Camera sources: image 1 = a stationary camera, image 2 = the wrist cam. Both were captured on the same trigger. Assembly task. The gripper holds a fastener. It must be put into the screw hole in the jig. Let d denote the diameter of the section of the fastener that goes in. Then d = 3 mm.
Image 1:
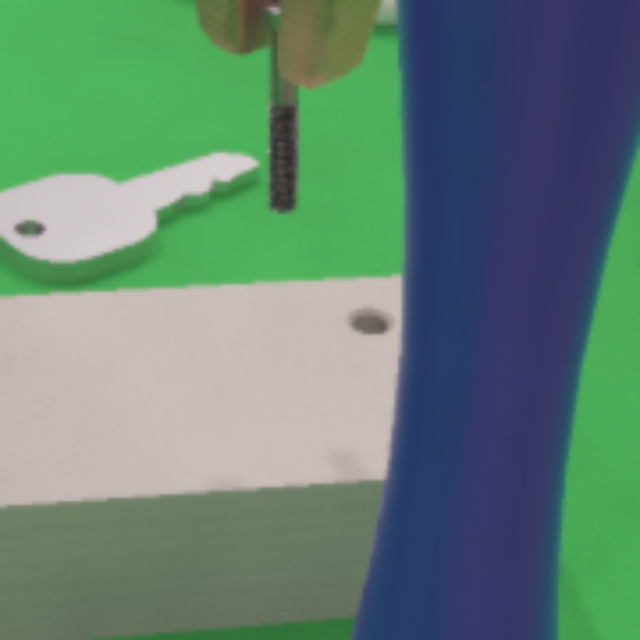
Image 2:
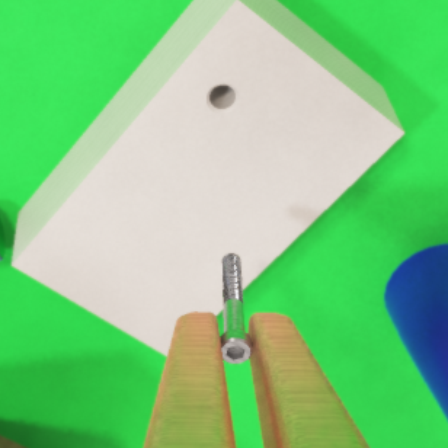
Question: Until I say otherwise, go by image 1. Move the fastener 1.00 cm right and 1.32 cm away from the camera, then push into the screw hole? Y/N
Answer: No. Tilt the fastener's back end 3° right and 2° toward the camera, pivoting on its tip. Then make that move, and slide it straight in.
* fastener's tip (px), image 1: (282, 207)
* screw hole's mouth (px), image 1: (370, 321)
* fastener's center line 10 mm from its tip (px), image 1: (283, 114)
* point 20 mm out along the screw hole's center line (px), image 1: (385, 159)
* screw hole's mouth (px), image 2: (222, 98)
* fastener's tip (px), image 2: (231, 260)
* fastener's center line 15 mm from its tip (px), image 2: (234, 321)
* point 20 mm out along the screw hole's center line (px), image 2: (235, 161)
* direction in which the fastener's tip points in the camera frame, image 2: [0.03, -0.62, 0.78]
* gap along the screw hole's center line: 2.10 cm
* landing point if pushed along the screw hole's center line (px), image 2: (219, 188)
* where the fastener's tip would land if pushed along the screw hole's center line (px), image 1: (271, 383)

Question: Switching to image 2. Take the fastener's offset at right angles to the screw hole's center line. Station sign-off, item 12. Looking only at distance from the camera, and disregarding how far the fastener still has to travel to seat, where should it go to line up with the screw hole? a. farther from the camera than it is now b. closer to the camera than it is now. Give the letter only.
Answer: b

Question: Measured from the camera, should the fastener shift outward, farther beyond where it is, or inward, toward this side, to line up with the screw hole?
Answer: Inward

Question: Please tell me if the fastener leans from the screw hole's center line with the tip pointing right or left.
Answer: right
